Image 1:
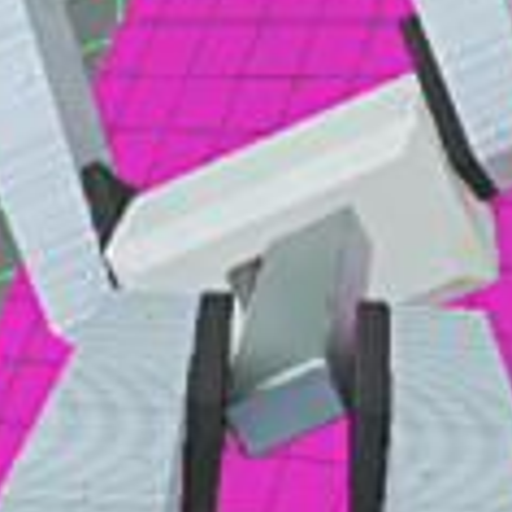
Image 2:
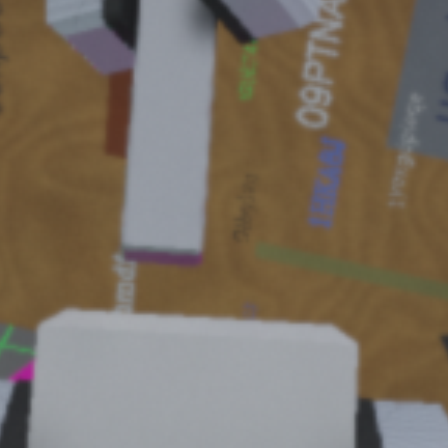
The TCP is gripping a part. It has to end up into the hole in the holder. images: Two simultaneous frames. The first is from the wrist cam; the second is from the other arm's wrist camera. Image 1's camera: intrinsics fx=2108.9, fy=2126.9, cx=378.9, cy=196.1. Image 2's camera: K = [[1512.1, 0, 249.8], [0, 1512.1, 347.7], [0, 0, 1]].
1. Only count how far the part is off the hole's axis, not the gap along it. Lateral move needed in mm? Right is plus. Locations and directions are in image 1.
-2.4 mm
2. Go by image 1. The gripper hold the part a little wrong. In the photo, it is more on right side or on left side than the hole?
Right side
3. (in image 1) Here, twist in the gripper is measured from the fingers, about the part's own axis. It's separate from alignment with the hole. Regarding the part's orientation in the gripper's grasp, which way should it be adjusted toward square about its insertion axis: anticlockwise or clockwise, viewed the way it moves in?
Clockwise
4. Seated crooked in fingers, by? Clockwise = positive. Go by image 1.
-31.1°
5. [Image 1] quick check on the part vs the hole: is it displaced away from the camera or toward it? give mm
toward the camera, 6.0 mm
